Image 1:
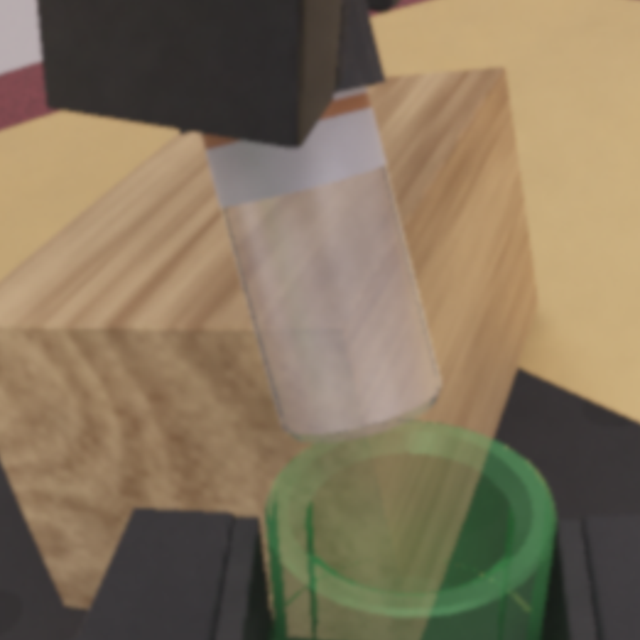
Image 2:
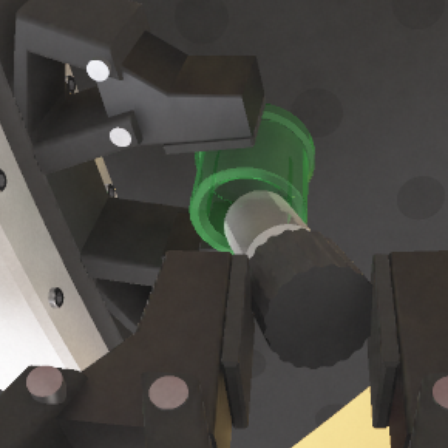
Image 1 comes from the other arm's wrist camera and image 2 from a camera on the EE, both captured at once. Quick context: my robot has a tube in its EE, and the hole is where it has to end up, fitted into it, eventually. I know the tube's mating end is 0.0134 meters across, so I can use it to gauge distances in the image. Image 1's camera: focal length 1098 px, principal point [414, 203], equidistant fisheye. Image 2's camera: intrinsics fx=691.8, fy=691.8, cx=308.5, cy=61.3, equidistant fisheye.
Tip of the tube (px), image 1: [364, 414]
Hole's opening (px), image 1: [410, 506]
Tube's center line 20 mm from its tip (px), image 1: [300, 176]
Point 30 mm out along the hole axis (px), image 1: [419, 175]
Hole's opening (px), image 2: [248, 216]
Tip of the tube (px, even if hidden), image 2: [257, 222]
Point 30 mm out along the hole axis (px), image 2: [235, 328]
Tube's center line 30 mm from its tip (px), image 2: [302, 289]
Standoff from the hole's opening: 6.9 mm
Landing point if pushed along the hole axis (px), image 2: [260, 199]
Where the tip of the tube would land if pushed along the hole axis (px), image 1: [364, 479]
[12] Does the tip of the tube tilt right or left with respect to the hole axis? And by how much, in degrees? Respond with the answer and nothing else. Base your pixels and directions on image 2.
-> Left, 15 deg
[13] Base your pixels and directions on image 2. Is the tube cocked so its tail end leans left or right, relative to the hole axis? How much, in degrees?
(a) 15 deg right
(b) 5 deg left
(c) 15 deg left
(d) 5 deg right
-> a
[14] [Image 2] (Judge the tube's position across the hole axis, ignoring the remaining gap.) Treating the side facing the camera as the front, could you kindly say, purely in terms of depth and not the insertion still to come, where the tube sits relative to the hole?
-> In front of it
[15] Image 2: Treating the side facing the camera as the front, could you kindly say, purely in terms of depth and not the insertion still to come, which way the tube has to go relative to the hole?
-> Toward the back
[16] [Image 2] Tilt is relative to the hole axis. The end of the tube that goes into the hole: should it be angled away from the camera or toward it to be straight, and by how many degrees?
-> Toward the camera, 21°
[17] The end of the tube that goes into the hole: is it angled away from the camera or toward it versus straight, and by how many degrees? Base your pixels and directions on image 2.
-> Away from the camera, 21°
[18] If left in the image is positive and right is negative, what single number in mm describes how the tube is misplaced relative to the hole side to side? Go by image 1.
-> +3.9 mm
